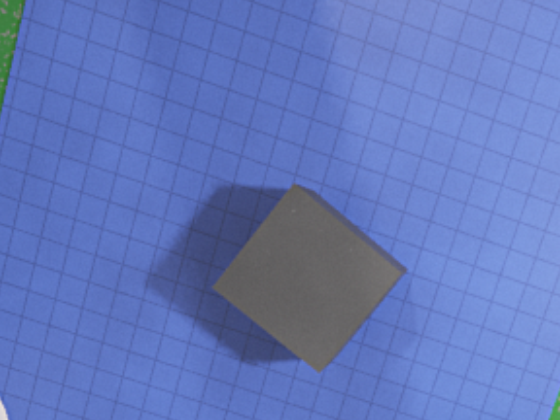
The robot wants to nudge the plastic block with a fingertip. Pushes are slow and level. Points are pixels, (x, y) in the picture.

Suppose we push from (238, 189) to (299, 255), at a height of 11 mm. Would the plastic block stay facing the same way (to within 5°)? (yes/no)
yes
